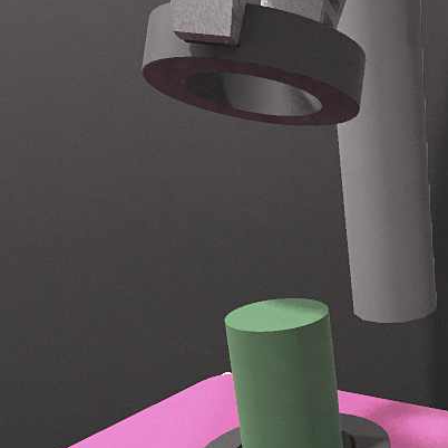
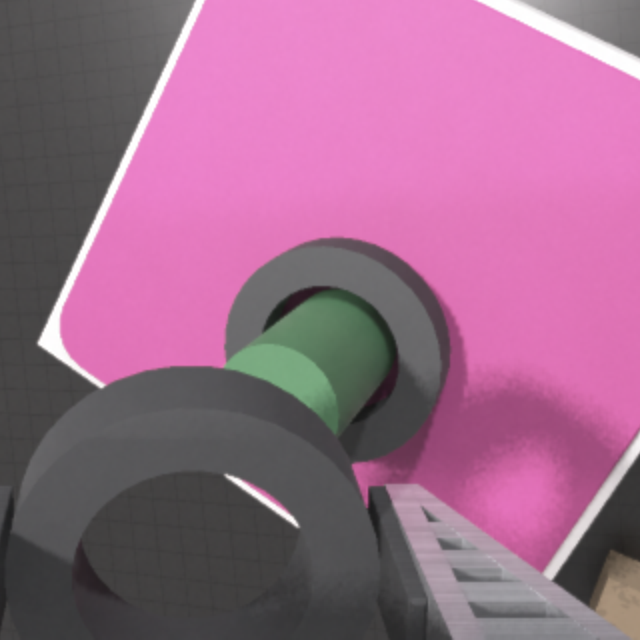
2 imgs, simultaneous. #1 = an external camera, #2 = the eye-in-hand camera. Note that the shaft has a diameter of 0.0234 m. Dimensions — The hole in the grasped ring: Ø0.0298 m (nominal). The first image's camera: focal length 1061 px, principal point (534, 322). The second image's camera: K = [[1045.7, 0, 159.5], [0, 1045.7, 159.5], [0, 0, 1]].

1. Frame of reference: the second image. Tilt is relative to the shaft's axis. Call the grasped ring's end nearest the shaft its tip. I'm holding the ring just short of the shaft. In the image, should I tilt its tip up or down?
Down
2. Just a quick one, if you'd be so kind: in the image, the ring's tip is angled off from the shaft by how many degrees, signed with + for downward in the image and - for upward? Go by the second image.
-8°
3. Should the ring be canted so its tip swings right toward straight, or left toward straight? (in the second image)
Right
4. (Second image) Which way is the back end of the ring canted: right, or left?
It's canted right.
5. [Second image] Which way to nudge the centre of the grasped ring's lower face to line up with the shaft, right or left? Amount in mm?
Left, 4.4 mm
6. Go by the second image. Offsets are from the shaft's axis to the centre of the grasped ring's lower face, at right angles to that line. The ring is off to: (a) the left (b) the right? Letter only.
b
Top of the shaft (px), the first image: (277, 314)
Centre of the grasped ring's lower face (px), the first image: (253, 95)
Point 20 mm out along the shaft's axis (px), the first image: (266, 229)
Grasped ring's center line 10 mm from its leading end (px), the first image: (259, 51)
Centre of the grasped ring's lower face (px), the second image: (189, 523)
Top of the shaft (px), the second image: (274, 408)
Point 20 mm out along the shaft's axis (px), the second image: (234, 447)
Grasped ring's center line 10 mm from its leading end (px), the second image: (191, 569)
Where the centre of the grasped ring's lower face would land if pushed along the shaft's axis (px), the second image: (298, 408)
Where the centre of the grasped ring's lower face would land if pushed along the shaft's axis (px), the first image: (278, 308)
